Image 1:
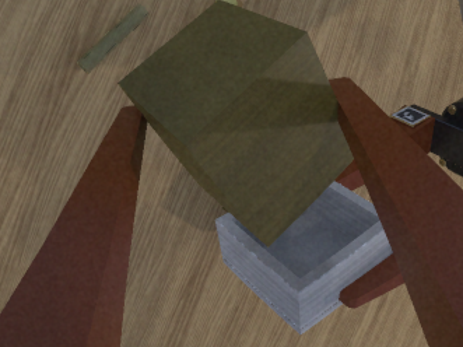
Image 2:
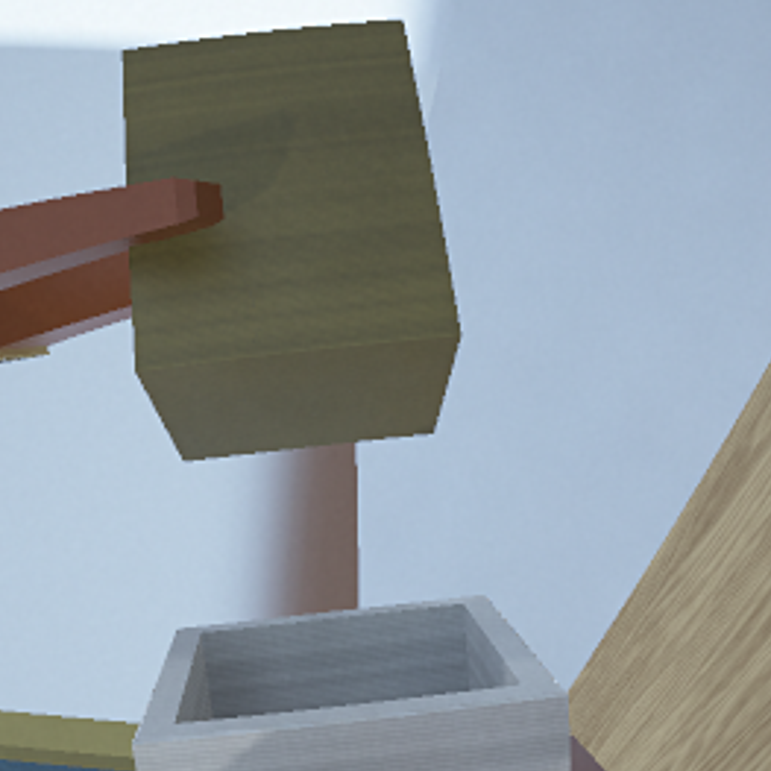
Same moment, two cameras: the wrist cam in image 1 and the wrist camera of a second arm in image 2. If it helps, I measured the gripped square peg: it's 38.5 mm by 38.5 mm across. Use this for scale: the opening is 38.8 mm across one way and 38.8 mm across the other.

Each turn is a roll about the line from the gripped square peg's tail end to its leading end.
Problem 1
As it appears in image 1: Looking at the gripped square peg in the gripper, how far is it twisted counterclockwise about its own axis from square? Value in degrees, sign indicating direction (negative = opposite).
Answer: 33

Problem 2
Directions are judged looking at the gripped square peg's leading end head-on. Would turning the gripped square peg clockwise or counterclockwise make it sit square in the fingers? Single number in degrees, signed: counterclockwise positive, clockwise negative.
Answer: 33

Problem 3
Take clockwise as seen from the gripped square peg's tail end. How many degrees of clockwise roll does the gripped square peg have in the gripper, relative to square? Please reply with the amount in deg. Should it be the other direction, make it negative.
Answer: -33

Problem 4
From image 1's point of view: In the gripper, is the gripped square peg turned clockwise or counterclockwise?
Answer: Counterclockwise
